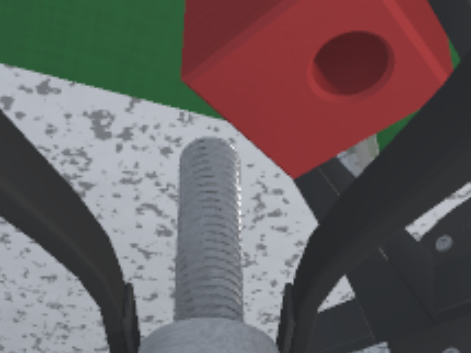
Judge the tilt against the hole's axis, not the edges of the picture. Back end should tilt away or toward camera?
away

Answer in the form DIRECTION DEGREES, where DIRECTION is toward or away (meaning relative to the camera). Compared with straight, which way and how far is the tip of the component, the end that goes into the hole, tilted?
away 5

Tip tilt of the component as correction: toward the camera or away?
As correction, the tip should be tilted 5° toward the camera.

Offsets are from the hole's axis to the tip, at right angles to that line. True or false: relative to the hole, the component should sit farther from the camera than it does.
False

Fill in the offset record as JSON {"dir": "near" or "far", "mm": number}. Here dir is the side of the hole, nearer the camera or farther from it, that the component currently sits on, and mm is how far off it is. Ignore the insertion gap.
{"dir": "far", "mm": 13.1}

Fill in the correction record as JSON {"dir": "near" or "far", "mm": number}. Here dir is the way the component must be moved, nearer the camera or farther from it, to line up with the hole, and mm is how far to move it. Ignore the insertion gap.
{"dir": "near", "mm": 13.1}

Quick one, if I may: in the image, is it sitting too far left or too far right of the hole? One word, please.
left

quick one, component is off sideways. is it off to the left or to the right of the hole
to the left

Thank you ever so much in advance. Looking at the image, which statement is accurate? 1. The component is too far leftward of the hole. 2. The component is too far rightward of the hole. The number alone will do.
1

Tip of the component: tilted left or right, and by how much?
Left by 2°

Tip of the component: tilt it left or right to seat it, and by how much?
Right by 2°

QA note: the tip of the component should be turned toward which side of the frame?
Right
